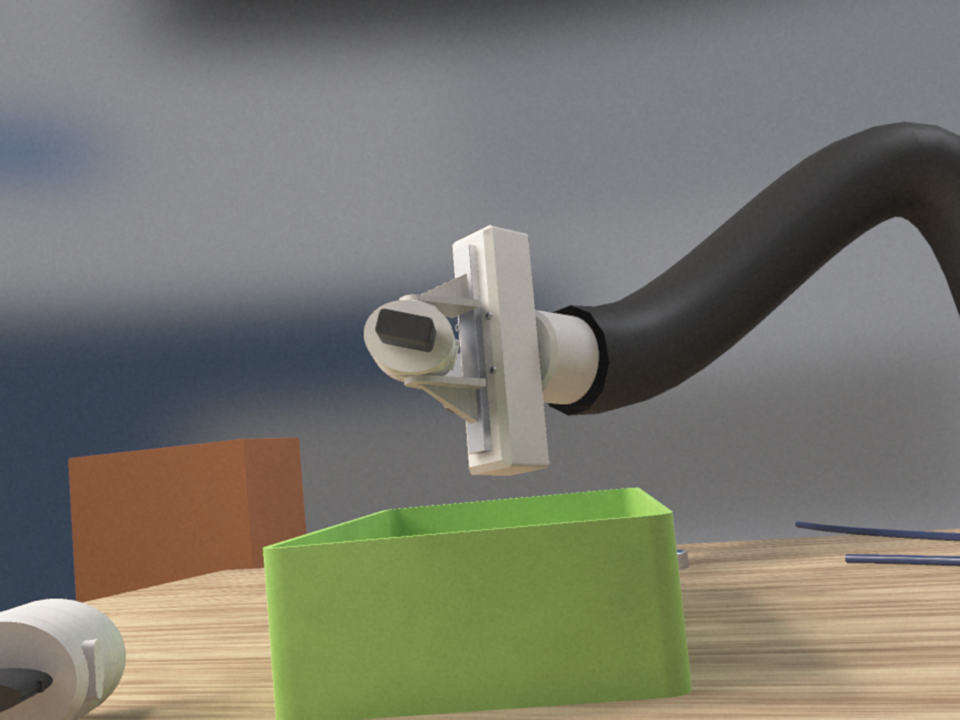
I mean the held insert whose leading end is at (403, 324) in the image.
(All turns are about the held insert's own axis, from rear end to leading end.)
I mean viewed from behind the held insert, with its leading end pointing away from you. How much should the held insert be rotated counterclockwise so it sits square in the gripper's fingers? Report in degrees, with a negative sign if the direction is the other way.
-17
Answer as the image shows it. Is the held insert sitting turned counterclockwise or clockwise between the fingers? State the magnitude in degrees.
17° clockwise
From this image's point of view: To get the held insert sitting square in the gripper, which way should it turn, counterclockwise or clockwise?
Counterclockwise
